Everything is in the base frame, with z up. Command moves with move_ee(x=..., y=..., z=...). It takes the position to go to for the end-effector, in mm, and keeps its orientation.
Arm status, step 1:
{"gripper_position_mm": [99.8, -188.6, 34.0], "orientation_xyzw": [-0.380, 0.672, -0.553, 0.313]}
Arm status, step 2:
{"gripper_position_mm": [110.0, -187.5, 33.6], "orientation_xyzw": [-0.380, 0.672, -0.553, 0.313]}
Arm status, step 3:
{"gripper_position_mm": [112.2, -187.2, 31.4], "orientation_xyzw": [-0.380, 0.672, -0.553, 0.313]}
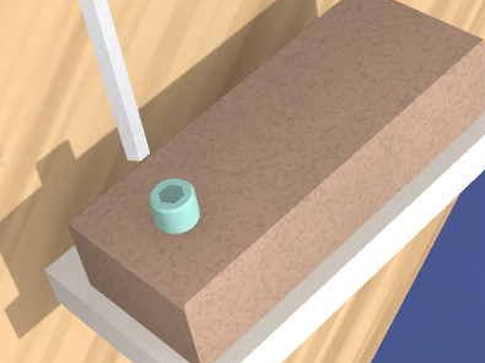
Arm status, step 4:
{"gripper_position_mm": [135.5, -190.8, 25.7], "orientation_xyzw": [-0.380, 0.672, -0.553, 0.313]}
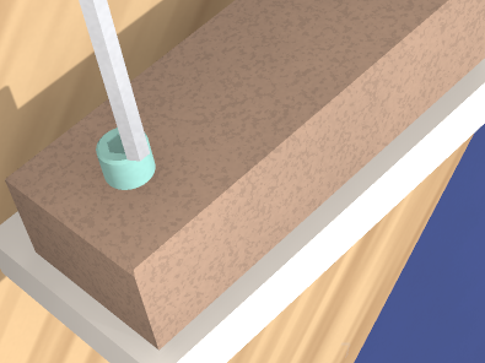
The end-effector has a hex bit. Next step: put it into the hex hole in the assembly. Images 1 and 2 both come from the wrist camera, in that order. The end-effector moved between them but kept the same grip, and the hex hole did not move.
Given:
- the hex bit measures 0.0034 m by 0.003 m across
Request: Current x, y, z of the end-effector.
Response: [135.5, -190.8, 25.7]
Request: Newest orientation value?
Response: [-0.380, 0.672, -0.553, 0.313]
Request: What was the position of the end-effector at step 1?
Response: [99.8, -188.6, 34.0]
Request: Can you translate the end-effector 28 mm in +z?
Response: move_ee(x=135.5, y=-190.8, z=53.7)
